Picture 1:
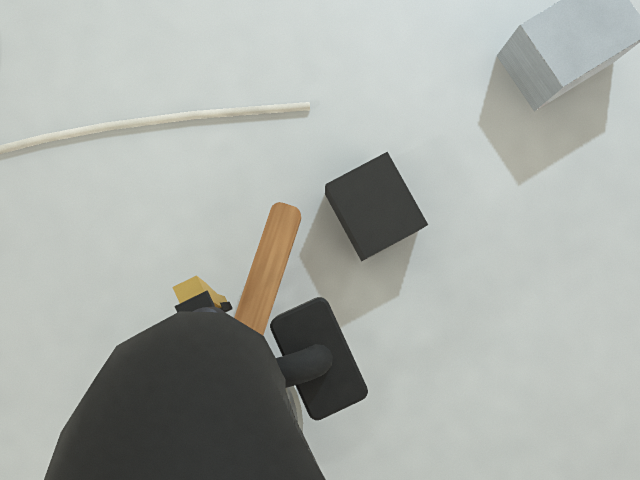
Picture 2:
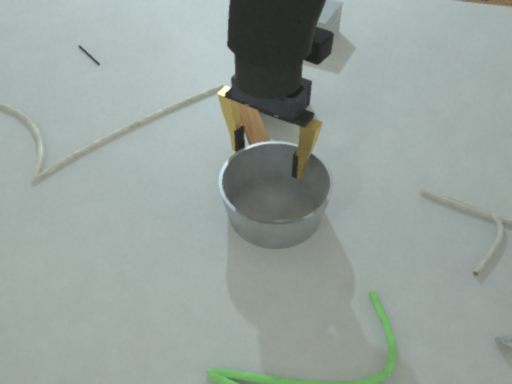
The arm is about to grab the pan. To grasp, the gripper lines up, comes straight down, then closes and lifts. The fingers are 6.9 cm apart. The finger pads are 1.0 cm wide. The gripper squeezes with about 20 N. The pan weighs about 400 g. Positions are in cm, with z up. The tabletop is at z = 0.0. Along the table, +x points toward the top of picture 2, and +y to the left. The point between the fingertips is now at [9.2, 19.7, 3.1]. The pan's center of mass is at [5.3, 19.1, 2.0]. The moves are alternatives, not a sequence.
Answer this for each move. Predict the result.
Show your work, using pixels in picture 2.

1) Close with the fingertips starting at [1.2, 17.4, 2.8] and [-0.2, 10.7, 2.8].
Open fingertips: [291, 217] and [359, 228]
Their height above the table: 2.8 cm
Way in: clear.
The fingers overlap it by 2.2 cm from their tips.
Width at the pads: 1.3 cm
Once gripped, the pads press on it about 15° from head-on.
Weight: about 400 g
Center of mass: [273, 194], 6.3 cm horizontally from the middle of where it's gripped
That's more twist than the pads can resist.
Answer: It swings in the fingers, since they grip too far from its center of mass.

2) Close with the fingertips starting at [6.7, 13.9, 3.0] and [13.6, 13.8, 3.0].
Open fingertips: [320, 178] and [316, 136]
Their height above the table: 3.0 cm
Way in: a finger hits the pan at [327, 168].
Answer: A finger hits the pan on the way in.
